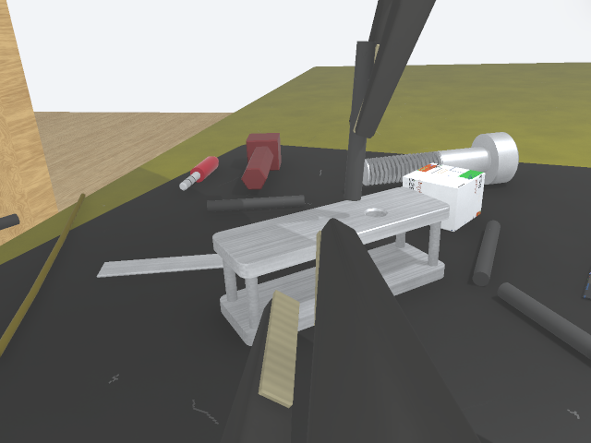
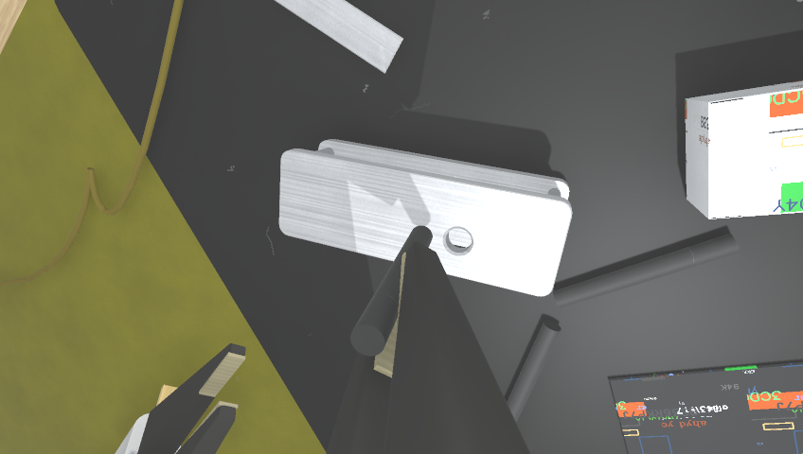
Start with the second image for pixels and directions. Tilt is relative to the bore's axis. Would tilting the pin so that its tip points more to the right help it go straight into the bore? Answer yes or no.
yes

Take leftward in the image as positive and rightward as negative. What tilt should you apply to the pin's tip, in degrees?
-5.3°

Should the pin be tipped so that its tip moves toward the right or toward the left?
Its tip should move toward the right.

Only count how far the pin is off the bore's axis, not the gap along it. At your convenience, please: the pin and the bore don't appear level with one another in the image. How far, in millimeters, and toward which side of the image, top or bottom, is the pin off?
Toward the top, 4 mm

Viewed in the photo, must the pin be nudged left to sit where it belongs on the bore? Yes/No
No

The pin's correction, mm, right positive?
11 mm
